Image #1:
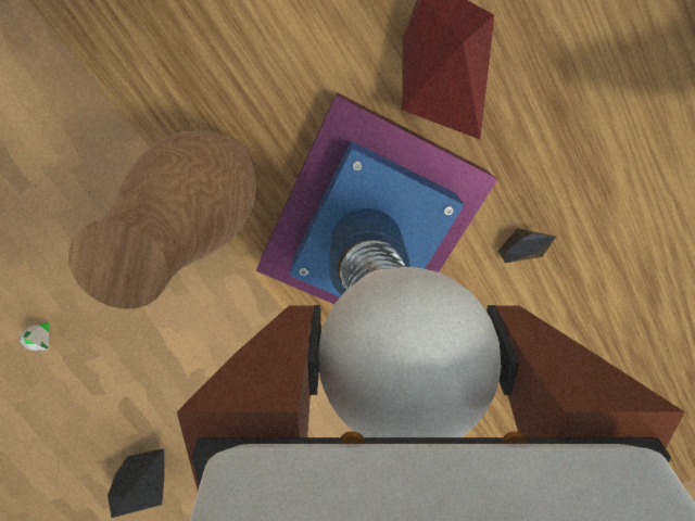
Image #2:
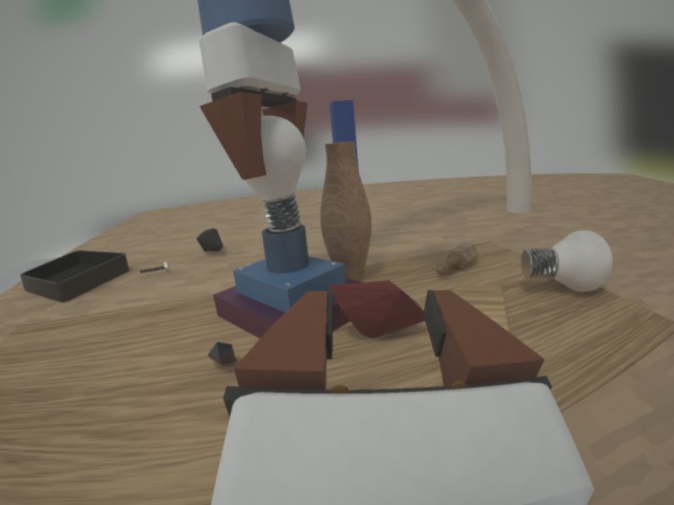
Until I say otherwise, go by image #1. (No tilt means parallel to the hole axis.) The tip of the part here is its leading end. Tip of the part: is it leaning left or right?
Left.
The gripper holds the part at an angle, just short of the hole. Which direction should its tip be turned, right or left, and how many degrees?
Right, 8 degrees
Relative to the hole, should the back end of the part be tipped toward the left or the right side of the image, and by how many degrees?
Toward the left side, 8 degrees
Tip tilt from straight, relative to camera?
4° toward the camera.
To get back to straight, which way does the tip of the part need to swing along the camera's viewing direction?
Away from the camera
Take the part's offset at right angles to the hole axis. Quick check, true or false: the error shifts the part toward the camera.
True
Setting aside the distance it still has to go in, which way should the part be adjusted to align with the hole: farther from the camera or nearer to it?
Farther
